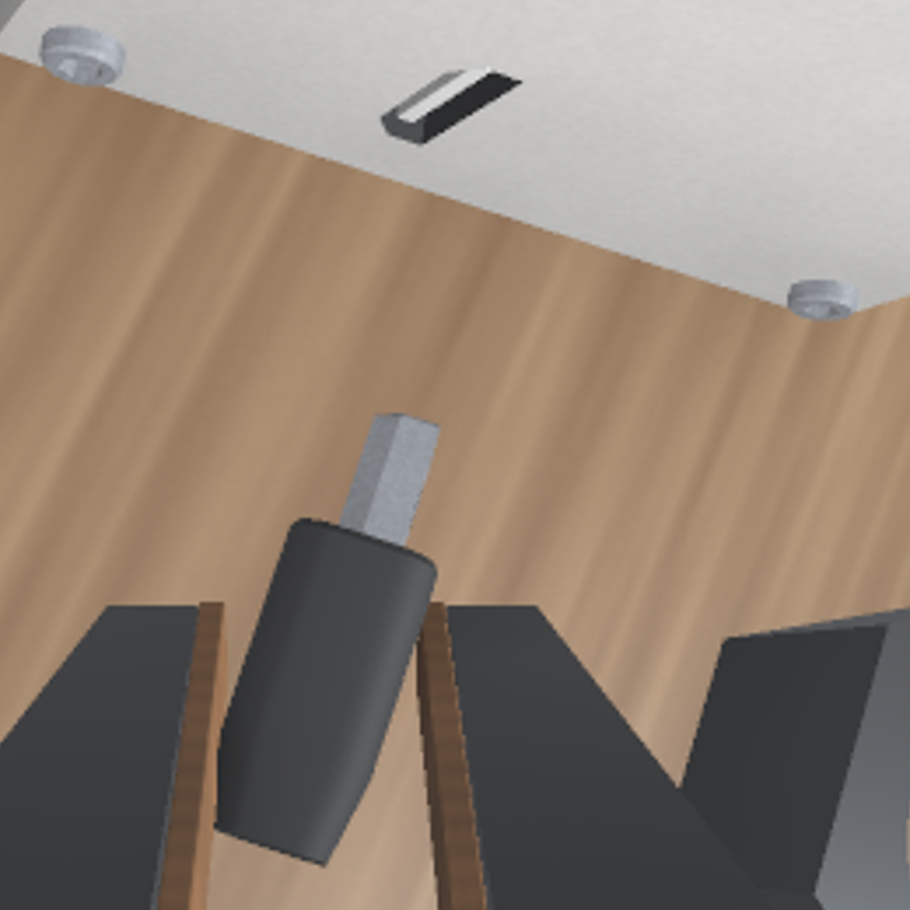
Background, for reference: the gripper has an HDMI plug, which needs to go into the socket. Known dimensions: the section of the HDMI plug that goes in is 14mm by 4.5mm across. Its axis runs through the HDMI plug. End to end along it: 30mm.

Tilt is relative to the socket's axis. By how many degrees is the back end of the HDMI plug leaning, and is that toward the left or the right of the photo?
11°, toward the left.
